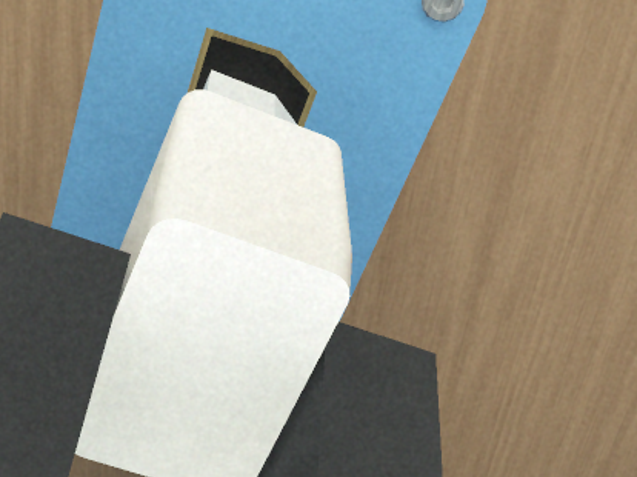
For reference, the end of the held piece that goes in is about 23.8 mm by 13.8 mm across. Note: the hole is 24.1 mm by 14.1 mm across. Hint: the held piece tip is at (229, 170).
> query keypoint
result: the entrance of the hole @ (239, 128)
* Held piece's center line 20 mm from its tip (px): (218, 251)
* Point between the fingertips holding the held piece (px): (203, 329)
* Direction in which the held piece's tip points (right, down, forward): [-0.05, -0.42, 0.91]
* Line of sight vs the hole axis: 33.0 degrees
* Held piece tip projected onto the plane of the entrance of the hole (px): (237, 134)

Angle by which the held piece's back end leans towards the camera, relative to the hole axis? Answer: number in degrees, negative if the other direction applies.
9.5

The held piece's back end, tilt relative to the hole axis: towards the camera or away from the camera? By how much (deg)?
9.5 degrees towards

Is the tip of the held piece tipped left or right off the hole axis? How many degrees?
2.3 degrees left

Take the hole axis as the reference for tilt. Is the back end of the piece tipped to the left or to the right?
right

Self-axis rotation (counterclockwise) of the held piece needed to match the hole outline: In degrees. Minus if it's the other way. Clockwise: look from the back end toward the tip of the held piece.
5.1

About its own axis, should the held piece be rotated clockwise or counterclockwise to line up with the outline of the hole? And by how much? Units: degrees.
5.1 degrees counterclockwise

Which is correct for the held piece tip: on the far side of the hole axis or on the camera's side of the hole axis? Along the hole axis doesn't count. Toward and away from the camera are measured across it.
Far side

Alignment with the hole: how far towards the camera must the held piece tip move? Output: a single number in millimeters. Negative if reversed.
1.1
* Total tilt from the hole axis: 9.8 degrees
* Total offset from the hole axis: 1.1 mm
